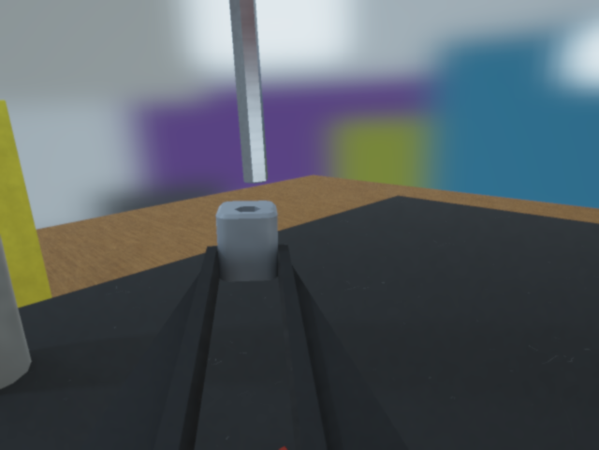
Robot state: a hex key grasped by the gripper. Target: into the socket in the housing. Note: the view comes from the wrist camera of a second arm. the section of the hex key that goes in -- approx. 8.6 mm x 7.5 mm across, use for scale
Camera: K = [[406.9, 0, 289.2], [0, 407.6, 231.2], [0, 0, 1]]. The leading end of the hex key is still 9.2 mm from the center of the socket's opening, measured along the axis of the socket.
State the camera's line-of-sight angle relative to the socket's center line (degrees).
76 degrees
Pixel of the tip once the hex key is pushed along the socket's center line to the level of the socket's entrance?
[256, 207]
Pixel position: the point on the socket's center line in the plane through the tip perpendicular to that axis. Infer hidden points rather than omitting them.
[246, 182]
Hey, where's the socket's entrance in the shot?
[247, 209]
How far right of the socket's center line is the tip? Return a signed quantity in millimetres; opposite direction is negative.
3.2
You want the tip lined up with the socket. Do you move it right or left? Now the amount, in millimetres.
Left, 3.2 mm
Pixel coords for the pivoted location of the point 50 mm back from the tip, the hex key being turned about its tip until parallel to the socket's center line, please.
[252, 18]
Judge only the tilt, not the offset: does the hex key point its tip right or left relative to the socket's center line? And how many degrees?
Right, 3 degrees
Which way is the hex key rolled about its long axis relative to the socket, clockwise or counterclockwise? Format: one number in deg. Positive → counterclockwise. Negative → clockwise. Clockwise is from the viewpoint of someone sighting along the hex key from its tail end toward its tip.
19
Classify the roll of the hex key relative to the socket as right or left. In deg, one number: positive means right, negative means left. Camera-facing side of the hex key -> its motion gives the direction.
19
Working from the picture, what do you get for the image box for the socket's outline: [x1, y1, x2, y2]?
[234, 206, 260, 212]
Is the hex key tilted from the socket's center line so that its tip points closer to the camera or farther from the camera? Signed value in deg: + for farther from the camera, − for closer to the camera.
-1
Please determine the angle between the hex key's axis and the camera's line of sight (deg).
81 degrees
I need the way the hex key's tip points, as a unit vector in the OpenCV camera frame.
[0.05, 0.96, 0.28]
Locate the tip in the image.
[256, 181]
